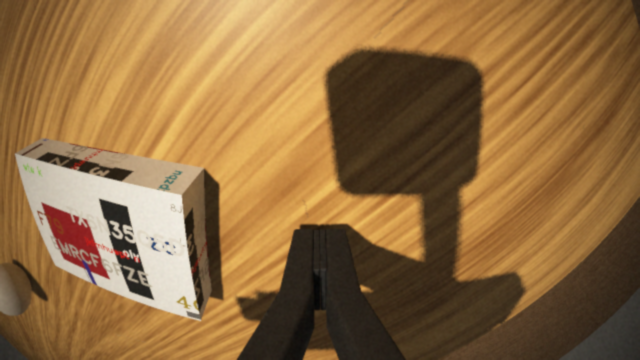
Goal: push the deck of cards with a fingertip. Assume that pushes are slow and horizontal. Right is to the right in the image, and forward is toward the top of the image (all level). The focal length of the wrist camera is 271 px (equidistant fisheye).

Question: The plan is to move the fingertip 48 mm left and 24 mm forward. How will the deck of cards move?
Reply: It slides, and turns counterclockwise by about 15° (seen from above).

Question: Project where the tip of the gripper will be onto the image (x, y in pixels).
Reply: [172, 190]

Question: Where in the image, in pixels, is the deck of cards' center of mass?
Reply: [105, 229]
